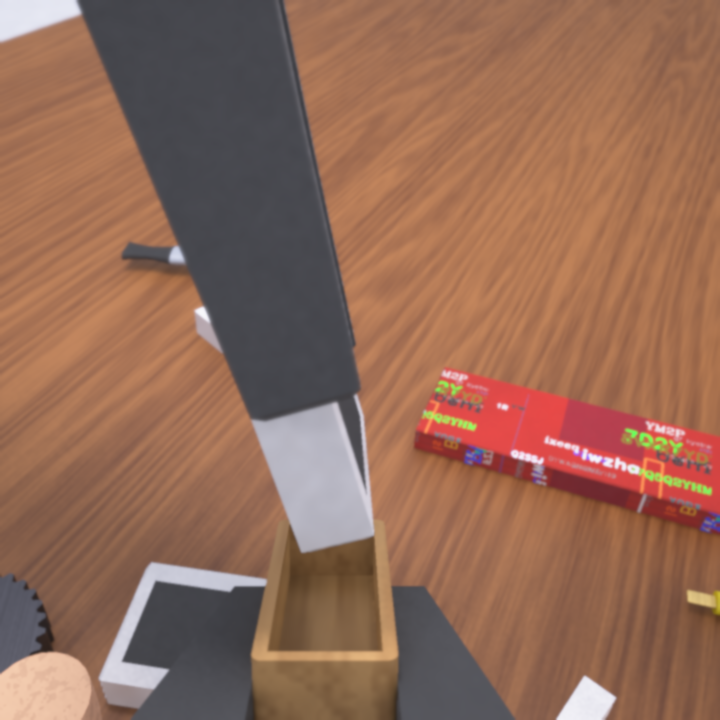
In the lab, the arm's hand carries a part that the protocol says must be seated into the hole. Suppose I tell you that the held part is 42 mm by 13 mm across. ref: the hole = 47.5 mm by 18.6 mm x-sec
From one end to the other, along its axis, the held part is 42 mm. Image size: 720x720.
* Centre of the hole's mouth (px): [328, 577]
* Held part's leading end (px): [338, 481]
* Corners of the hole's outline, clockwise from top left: [289, 524], [373, 524], [382, 651], [267, 651]
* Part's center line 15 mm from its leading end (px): [316, 417]
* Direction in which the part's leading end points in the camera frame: [0.26, 0.87, 0.42]
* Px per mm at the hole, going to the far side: 2.6
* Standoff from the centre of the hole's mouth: 15.8 mm
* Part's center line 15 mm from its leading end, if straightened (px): [337, 408]
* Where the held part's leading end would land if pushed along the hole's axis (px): [338, 555]
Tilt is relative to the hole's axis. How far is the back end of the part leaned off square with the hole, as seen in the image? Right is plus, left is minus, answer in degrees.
-16°
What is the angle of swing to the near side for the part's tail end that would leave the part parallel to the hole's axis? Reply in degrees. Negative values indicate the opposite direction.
-12
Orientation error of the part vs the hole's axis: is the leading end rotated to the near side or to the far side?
Far side
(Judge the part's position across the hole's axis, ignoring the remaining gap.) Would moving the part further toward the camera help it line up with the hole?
Yes
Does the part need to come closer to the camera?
Yes.
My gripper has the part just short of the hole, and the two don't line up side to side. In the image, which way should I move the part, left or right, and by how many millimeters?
Left, 1.8 mm
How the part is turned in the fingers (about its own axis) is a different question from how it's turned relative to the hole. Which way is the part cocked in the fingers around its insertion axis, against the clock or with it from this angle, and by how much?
With the clock, 3°
